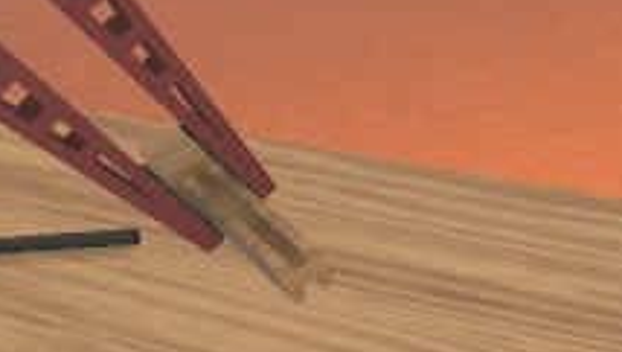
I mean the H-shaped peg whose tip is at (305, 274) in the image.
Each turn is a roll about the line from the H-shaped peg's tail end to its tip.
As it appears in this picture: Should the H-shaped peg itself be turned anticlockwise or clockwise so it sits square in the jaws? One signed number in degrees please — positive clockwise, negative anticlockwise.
-16

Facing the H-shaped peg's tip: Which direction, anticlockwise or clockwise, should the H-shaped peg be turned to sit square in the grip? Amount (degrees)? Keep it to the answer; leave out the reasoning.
16 degrees anticlockwise

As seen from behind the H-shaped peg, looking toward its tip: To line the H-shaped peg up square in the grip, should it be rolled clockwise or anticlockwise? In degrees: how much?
16 degrees clockwise
